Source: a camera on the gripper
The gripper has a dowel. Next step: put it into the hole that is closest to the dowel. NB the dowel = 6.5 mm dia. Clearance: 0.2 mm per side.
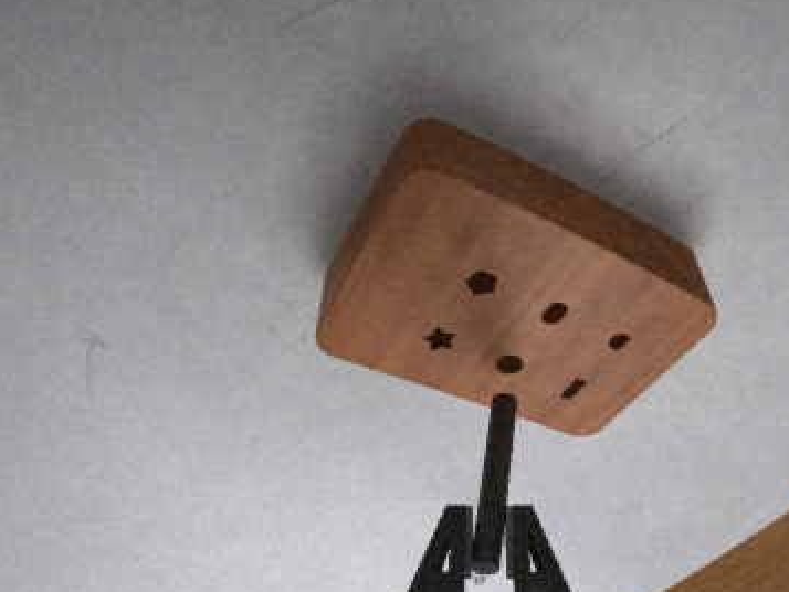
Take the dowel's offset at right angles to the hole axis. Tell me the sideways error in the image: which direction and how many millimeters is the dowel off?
Left, 2 mm
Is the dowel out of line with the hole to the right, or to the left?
left
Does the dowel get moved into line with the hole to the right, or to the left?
right
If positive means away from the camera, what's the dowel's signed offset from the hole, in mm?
+4 mm
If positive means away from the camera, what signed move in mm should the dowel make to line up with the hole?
-4 mm
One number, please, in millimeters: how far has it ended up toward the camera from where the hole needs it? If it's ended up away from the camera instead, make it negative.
-4 mm
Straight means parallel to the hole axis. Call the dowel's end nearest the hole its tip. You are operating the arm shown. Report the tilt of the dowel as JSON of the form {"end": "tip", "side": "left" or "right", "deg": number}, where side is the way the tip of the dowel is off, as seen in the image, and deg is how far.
{"end": "tip", "side": "right", "deg": 9}
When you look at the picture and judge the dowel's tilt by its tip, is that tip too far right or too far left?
The tip is too far right.
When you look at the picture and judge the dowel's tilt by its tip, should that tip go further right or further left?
The tip should go further left.
